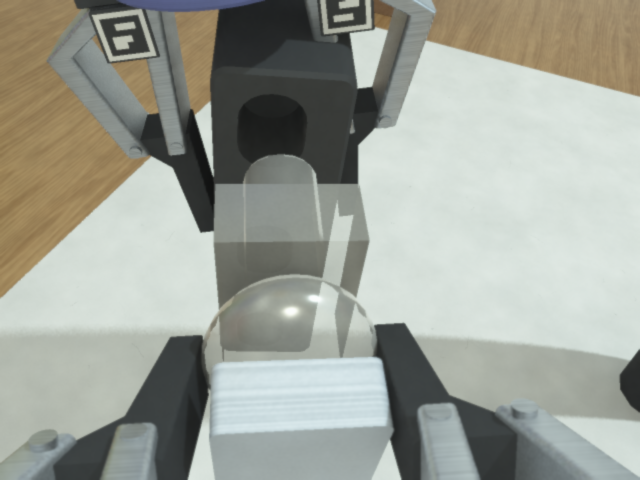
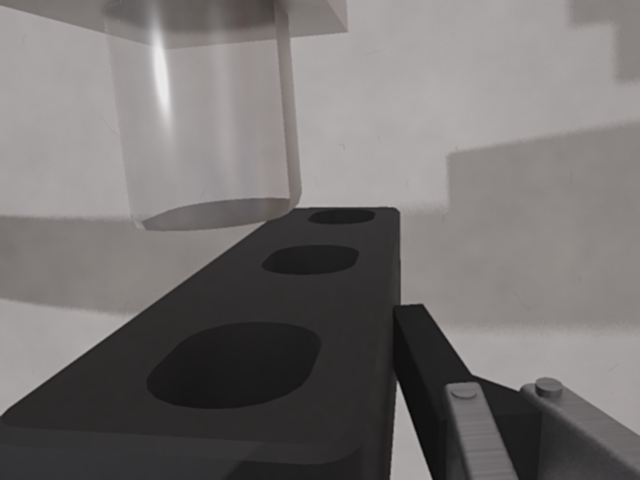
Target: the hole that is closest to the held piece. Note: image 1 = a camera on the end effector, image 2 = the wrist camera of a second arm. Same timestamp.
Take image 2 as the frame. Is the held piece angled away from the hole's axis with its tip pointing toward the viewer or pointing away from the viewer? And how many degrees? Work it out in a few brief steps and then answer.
Tip at (223, 211)
20 mm back along its center line: (208, 69)
If it were straight, that would be at (214, 69)
The difference has a component of 0.1 px away from the viewer
At about 0.59 px/mm, that's 0.1 / 0.59 = 0.2 mm
Its tail end leans asin(0.2 / 20) = 1° that way, so its tip points toward the viewer
Final answer: Toward, 1°

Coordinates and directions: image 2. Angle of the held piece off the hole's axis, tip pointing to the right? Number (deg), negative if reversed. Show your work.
Tip at (223, 211)
20 mm back along its center line: (208, 69)
If it were straight, that would be at (214, 69)
The difference has a component of 5.5 px to the left
At about 7.31 px/mm, that's 5.5 / 7.31 = 0.8 mm
Its tail end leans asin(0.8 / 20) = 2° that way, so its tip points to the right
Final answer: 2

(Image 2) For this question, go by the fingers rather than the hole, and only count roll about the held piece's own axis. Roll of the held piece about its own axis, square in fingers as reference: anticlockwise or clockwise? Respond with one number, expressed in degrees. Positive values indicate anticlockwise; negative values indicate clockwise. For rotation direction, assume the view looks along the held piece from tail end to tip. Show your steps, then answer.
Across its tip, its midline runs from (155, 215) to (293, 208)
Square in the fingers, that would run from (153, 216) to (294, 207)
So it's rolled about 5° clockwise
Final answer: -5

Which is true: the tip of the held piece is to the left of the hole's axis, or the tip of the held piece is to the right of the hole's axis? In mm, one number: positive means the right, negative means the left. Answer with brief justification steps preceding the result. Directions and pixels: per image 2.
Tip at (223, 211), hole at (239, 357)
Gap along the axis ≈ 20.5 mm
Pushed straight in, it lands at (232, 344)
Its miss has a component of 6.9 px to the left
Scale that way ≈ 6.82 px/mm
Offset = 6.9 / 6.82 = 1.0 mm
Final answer: -1.0

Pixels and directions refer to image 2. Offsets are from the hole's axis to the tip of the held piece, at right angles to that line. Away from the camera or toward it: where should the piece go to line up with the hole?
Toward it

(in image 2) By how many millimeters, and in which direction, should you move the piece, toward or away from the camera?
5.6 mm toward the camera
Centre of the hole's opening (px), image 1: (271, 133)
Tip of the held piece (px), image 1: (279, 189)
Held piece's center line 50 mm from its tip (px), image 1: (288, 329)
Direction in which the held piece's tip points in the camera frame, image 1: [-0.09, -0.77, 0.64]
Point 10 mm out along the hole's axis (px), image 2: (235, 291)
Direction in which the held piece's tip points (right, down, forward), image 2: [0.07, 0.98, 0.20]
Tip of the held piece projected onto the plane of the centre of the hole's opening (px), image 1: (279, 145)

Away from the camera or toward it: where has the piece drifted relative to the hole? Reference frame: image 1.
Away from it
